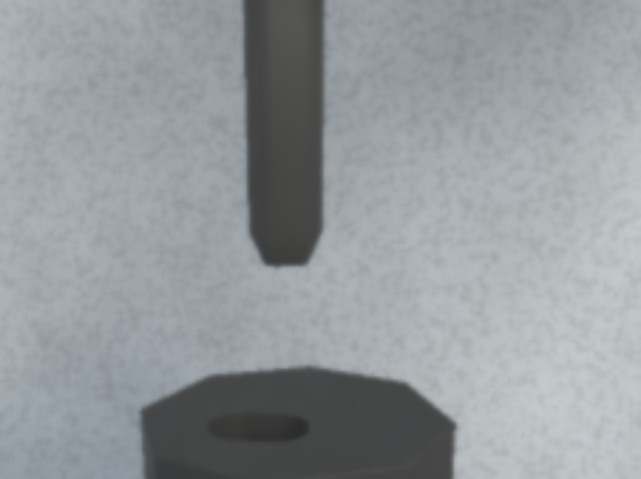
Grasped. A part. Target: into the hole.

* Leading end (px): (286, 264)
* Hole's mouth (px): (258, 426)
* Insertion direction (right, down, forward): [0.01, 0.95, 0.33]
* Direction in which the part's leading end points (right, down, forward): [0.01, 0.95, 0.33]
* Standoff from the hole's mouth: 18.6 mm
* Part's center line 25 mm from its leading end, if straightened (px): (284, 40)
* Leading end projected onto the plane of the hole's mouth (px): (287, 408)
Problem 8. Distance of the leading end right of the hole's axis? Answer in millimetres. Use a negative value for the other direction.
+3.6
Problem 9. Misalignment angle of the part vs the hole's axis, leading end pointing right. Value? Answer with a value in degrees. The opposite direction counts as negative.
0
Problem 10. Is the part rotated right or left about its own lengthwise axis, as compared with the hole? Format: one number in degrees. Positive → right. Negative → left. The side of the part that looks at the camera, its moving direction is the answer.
+16
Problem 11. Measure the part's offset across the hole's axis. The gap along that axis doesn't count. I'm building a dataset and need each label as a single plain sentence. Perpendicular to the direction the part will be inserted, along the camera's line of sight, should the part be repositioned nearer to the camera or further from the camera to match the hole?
It should be repositioned nearer to the camera.
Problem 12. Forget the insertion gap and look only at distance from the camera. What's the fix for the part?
Move it toward the camera.
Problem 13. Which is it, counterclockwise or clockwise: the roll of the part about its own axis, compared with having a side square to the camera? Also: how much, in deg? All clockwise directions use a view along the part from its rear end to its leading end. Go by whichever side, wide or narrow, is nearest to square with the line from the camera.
Counterclockwise, 8°
